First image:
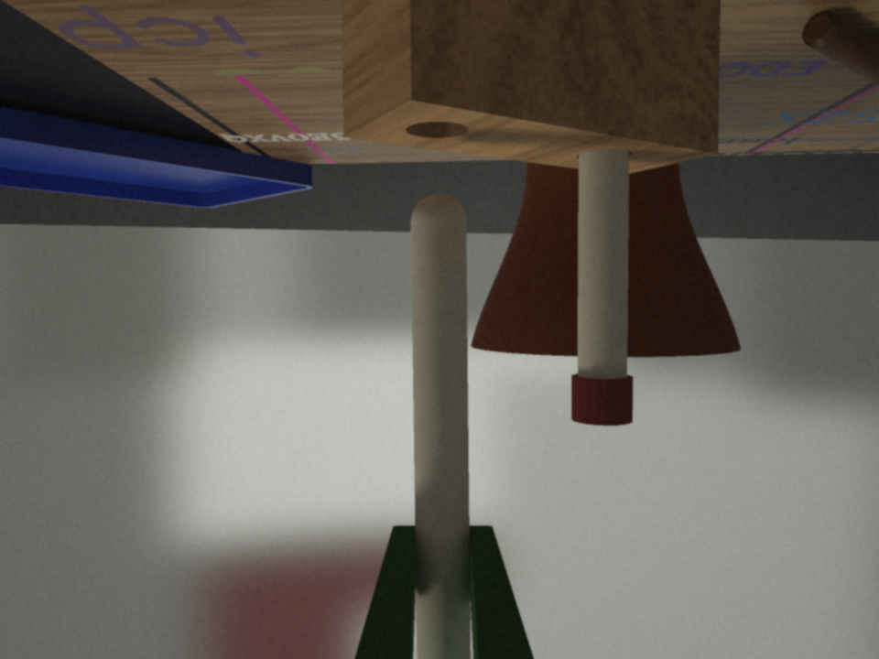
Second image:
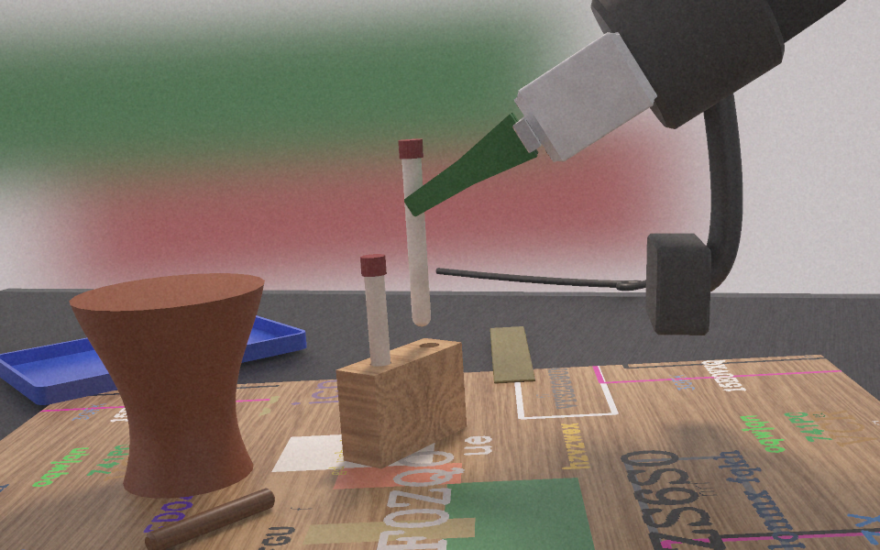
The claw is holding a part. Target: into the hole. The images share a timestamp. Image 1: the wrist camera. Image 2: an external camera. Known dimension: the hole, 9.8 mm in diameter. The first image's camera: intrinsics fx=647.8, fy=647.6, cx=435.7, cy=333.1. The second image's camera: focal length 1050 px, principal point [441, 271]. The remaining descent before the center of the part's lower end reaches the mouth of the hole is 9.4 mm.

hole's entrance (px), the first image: [437, 130]
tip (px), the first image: [438, 194]
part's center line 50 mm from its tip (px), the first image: [442, 504]
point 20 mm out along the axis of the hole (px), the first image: [437, 260]
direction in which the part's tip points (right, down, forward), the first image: [-0.01, -1.00, -0.05]
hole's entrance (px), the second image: [429, 345]
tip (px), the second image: [422, 326]
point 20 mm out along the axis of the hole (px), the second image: [426, 304]
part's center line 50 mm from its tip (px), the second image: [415, 221]
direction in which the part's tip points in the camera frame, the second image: [0.06, 0.98, 0.18]
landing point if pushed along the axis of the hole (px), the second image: [423, 345]
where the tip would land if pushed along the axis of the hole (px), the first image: [437, 134]
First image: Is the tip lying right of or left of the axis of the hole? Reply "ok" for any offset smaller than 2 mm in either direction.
ok
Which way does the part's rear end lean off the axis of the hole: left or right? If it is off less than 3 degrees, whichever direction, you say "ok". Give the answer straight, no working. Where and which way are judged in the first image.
ok
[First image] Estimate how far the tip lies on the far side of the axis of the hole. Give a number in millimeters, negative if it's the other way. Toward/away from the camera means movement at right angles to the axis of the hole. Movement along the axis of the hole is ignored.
3
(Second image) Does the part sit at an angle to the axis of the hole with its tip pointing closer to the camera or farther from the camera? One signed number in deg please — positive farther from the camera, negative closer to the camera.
0
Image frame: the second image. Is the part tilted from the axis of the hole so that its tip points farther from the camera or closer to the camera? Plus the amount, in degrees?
0 degrees
